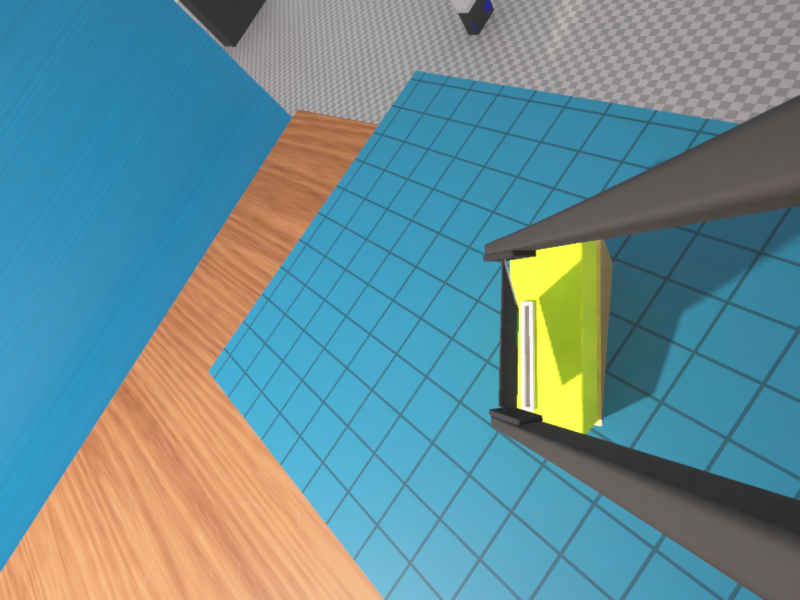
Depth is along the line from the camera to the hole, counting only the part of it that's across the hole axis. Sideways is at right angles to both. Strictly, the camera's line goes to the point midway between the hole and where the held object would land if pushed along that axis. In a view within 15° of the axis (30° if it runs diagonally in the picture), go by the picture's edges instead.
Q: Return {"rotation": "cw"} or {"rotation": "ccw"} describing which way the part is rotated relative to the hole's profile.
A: {"rotation": "ccw"}

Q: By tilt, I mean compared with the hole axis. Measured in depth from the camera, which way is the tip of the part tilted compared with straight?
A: Away from the camera

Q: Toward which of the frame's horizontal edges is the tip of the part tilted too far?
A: Toward the bottom edge
